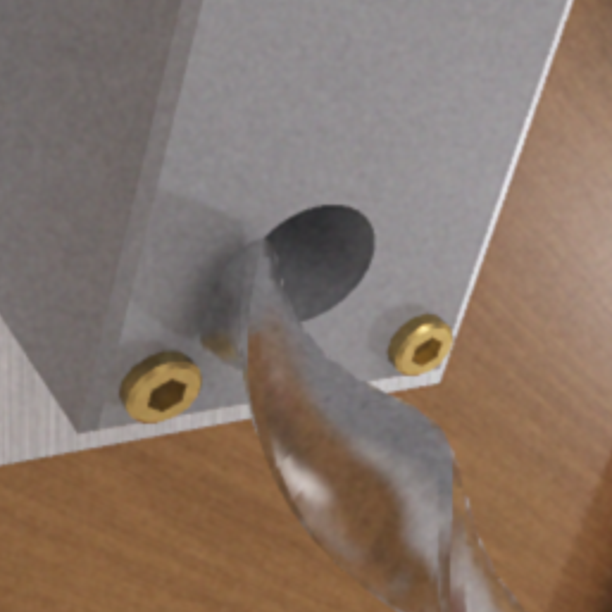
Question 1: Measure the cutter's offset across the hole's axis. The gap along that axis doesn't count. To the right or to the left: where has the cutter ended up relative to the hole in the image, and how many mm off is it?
To the left, 6.6 mm
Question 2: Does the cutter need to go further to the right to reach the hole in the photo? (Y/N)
Y
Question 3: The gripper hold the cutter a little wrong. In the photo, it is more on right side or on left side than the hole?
Left side
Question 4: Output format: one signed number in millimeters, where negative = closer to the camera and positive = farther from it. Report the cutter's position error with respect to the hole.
-3.9
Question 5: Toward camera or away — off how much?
3.9 mm toward the camera.
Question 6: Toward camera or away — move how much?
3.9 mm away from the camera.
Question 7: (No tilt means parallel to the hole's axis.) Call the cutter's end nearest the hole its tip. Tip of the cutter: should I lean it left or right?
Left.
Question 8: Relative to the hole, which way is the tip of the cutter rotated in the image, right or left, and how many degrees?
Right, 2 degrees
